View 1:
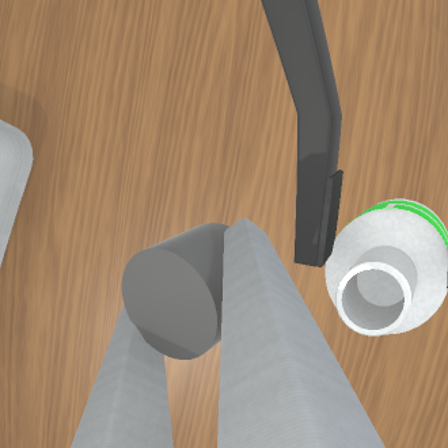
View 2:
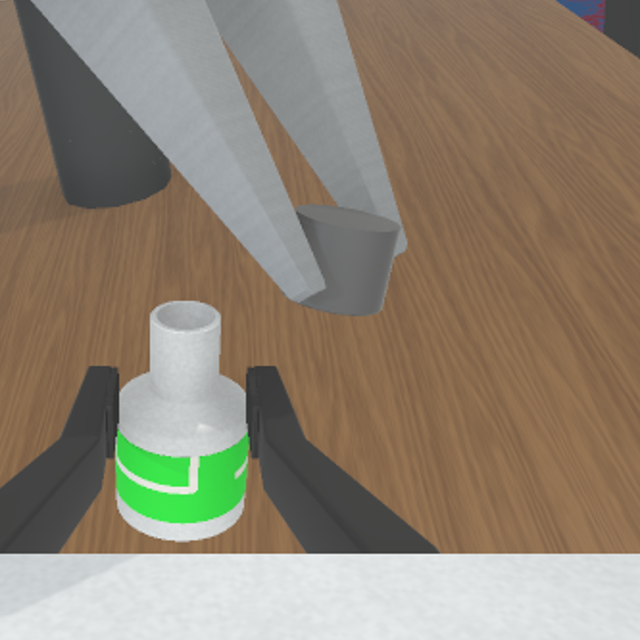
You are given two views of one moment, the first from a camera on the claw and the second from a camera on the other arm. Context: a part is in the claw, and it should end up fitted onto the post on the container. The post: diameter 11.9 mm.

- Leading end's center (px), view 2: (330, 299)
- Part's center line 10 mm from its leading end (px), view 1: (183, 296)
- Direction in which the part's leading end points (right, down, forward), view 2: [-0.15, 0.93, 0.32]

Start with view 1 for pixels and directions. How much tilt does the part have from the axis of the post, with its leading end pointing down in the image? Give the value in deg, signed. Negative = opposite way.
-8

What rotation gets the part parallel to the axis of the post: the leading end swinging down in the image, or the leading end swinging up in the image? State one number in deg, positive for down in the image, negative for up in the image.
8
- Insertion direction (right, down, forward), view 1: [0.47, 0.03, 0.88]
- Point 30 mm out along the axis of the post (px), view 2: (190, 140)
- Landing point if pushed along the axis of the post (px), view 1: (230, 268)
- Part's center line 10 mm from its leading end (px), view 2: (342, 240)
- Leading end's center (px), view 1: (221, 273)
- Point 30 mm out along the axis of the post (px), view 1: (324, 381)
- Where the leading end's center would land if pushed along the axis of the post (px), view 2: (328, 319)

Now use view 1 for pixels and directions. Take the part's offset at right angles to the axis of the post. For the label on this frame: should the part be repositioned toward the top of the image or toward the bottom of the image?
Bottom

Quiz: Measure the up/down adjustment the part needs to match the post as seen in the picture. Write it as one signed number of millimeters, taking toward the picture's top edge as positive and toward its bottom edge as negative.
-3.2 mm
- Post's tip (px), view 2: (185, 315)
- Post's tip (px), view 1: (372, 300)

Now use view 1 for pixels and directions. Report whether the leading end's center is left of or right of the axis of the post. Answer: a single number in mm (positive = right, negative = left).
-23.6

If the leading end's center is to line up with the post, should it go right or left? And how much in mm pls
23.6 mm right

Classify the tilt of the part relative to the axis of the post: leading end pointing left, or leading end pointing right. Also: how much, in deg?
8 deg right

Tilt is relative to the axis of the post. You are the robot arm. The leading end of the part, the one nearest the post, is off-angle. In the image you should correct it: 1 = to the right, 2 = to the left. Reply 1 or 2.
2

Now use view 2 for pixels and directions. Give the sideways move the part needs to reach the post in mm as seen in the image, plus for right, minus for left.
-23.7 mm

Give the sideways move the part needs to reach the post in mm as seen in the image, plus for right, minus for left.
-23.7 mm
